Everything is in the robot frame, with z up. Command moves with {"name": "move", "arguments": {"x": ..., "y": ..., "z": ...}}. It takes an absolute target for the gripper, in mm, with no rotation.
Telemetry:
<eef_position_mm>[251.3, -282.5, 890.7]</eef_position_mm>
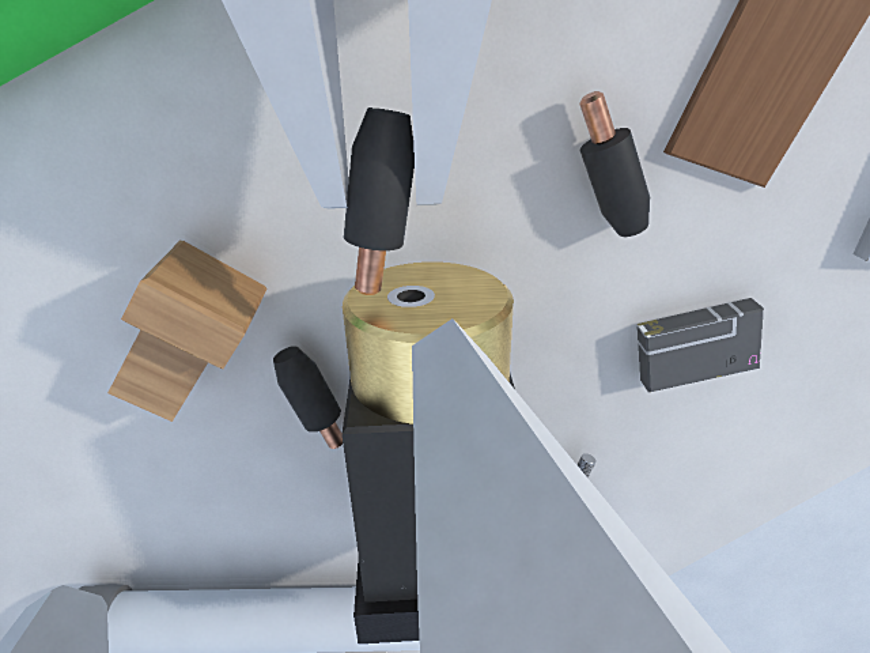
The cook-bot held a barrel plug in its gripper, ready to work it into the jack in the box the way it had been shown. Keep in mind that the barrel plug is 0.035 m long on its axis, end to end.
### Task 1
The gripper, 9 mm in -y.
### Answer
{"name": "move", "arguments": {"x": 251.3, "y": -291.5, "z": 890.7}}
